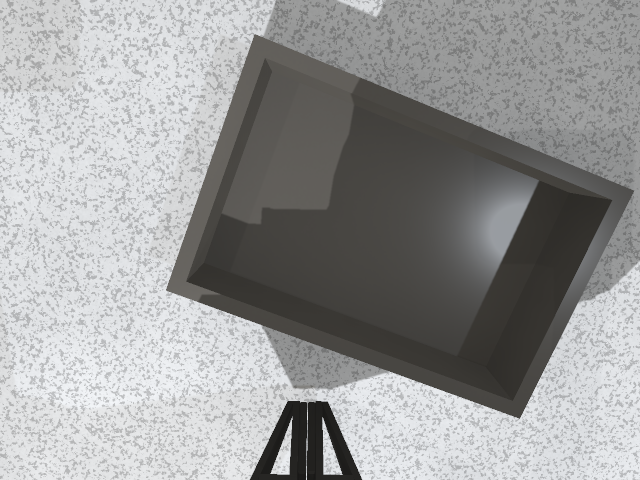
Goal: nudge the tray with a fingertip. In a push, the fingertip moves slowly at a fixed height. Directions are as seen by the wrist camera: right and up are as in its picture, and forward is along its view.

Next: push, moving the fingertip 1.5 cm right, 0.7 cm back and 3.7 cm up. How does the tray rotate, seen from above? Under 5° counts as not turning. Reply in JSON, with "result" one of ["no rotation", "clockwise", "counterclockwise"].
{"result": "no rotation"}

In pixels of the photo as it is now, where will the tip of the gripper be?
(359, 286)

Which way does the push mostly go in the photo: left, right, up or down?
up

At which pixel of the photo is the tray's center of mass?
(388, 230)

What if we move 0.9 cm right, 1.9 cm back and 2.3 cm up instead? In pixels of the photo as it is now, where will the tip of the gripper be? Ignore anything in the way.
(341, 344)
